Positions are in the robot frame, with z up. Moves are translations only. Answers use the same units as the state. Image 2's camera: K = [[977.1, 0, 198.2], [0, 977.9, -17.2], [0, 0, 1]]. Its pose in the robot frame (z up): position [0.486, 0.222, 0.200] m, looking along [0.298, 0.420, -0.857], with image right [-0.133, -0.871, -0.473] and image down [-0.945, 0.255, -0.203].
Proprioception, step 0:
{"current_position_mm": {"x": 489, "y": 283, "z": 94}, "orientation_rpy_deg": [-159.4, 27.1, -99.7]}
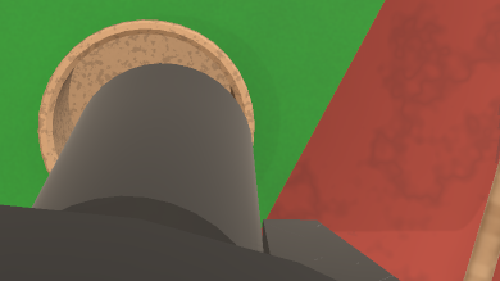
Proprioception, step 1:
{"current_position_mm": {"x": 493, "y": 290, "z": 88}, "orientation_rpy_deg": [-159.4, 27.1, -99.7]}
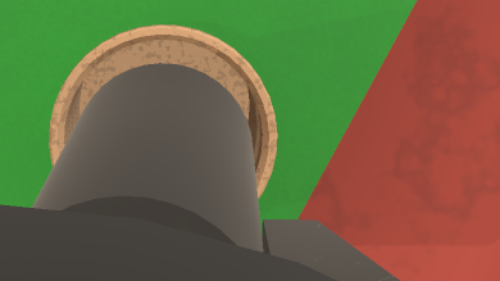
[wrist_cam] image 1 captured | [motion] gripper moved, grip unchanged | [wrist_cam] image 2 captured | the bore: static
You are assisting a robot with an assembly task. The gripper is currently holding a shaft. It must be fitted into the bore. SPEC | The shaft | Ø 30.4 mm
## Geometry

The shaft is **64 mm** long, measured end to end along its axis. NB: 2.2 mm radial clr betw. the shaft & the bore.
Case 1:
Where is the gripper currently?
{"x": 493, "y": 290, "z": 88}
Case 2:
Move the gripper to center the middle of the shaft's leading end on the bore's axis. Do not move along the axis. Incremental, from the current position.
{"x": 1, "y": 0, "z": 0}
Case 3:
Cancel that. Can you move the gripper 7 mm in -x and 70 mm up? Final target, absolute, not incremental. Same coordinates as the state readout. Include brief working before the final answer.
Now at {"x": 493, "y": 290, "z": 88}
Move by {"x": -7, "y": 0, "z": 70}
x: 493 - 7 = 486
y: 290 + 0 = 290
z: 88 + 70 = 158
Final answer: {"x": 486, "y": 290, "z": 158}
